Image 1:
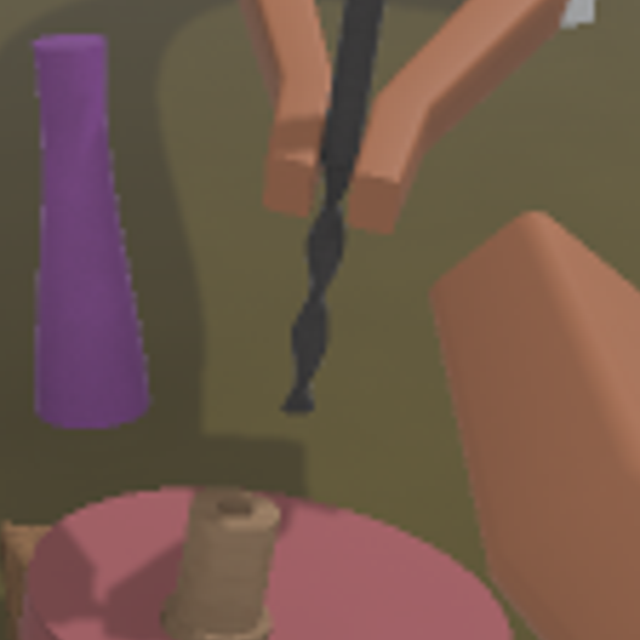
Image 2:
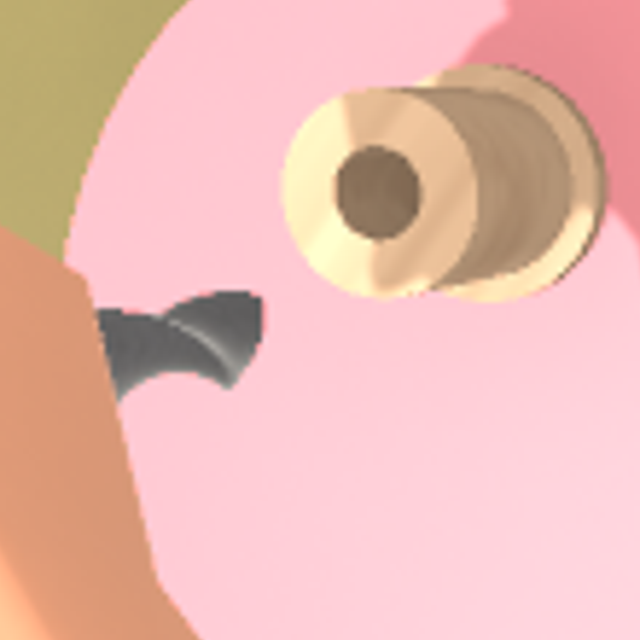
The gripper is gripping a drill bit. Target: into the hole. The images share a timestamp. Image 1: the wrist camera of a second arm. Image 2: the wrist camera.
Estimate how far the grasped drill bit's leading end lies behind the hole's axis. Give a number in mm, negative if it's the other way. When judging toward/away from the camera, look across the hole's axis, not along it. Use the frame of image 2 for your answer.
3.9
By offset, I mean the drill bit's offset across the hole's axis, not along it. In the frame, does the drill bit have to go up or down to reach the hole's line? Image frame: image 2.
It has to go up in the frame.
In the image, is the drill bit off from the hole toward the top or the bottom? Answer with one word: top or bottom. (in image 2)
bottom
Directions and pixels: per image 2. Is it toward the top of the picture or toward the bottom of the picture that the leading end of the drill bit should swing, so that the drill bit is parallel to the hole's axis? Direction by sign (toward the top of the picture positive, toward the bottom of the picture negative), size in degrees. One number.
1
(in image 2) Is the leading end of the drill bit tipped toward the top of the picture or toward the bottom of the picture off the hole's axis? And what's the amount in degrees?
Down, 1 degree
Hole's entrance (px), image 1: [235, 508]
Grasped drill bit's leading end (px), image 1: [297, 410]
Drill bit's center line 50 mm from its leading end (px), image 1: [344, 127]
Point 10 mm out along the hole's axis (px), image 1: [244, 456]
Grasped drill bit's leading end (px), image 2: [241, 336]
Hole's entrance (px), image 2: [376, 192]
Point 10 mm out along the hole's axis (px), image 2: [319, 198]
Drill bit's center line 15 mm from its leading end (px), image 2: [130, 358]
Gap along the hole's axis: 17.7 mm
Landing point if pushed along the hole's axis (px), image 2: [350, 313]
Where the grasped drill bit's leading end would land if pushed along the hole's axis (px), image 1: [280, 502]
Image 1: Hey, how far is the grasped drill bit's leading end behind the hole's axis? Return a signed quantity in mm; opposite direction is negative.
5.6
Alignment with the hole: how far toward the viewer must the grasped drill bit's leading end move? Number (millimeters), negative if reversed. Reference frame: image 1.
5.6
